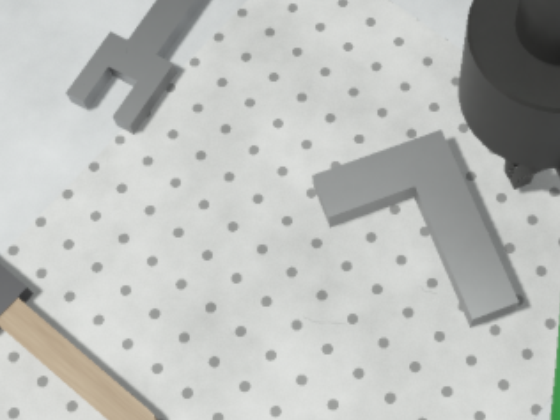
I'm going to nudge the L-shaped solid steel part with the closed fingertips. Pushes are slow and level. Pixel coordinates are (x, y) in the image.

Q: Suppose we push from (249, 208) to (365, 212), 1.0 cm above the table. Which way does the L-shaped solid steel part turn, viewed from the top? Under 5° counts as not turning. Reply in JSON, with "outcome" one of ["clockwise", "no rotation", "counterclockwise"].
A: {"outcome": "no rotation"}
